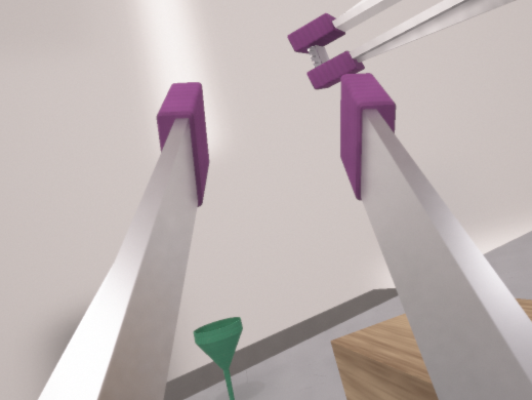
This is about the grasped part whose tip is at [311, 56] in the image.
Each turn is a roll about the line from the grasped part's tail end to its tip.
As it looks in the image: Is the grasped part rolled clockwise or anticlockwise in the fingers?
clockwise
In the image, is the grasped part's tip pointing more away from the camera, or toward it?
toward
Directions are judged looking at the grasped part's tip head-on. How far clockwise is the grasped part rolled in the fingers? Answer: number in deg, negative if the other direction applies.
+6
